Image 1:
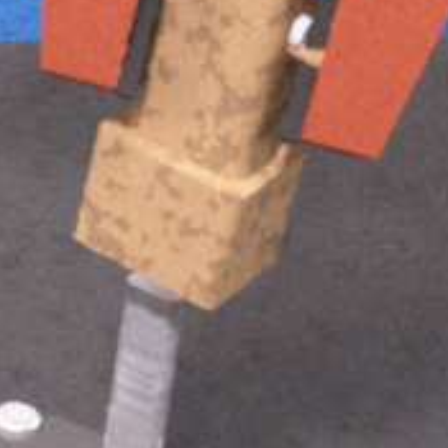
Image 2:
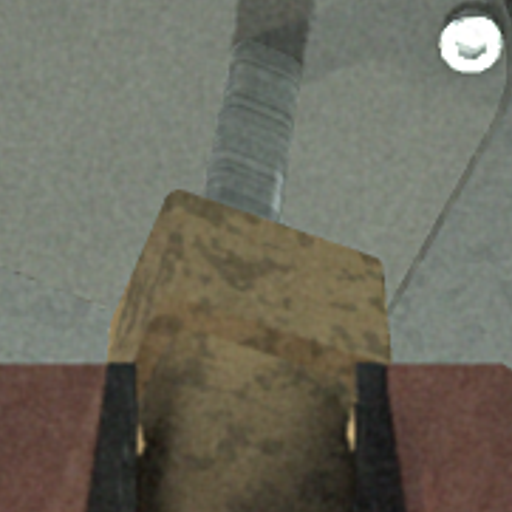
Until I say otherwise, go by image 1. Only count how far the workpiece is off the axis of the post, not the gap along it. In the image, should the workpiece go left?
Yes

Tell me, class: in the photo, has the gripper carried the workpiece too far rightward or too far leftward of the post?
It has carried it too far rightward.

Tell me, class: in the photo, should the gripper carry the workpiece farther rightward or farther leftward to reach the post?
It should carry it farther leftward.

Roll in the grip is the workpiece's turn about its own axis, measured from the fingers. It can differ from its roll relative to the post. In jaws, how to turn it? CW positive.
-22°

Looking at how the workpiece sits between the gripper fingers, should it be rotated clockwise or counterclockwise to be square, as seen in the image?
Counterclockwise

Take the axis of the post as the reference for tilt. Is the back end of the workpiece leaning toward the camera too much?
Yes

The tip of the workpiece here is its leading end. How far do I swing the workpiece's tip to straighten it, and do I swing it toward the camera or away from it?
3°, toward the camera

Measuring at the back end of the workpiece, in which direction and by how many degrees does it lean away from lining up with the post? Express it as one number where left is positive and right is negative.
-5°
